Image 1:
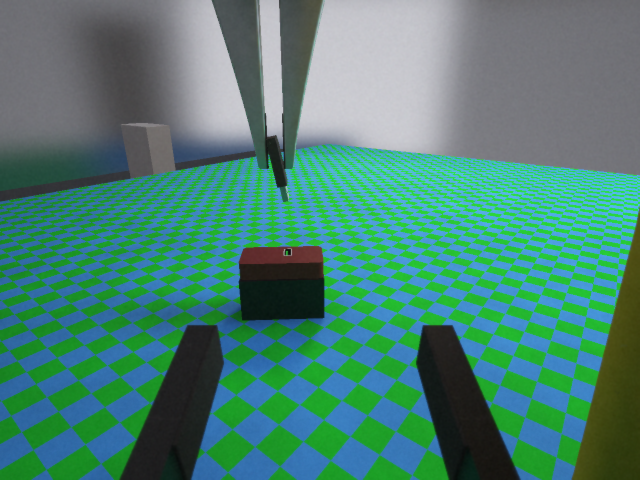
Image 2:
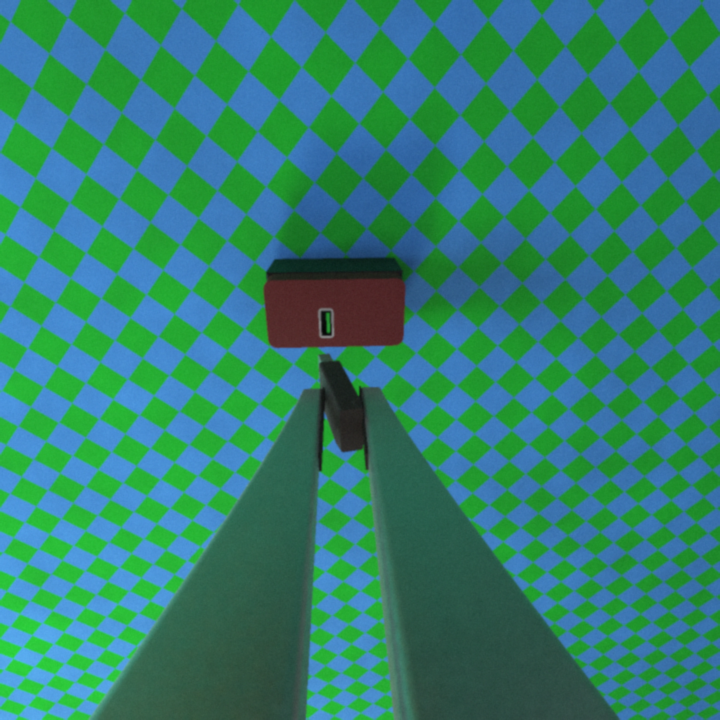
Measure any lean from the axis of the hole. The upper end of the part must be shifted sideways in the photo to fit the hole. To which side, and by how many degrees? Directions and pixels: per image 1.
Right, 11°
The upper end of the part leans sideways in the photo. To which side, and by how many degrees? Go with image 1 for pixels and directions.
Left, 11°
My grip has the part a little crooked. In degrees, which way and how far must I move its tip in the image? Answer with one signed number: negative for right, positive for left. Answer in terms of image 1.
11°
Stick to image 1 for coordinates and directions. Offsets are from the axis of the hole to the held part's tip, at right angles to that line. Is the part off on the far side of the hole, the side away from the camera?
Yes
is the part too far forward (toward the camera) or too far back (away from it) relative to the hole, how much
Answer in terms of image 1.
too far back, 4 mm
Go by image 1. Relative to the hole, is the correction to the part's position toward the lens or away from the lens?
Toward the lens
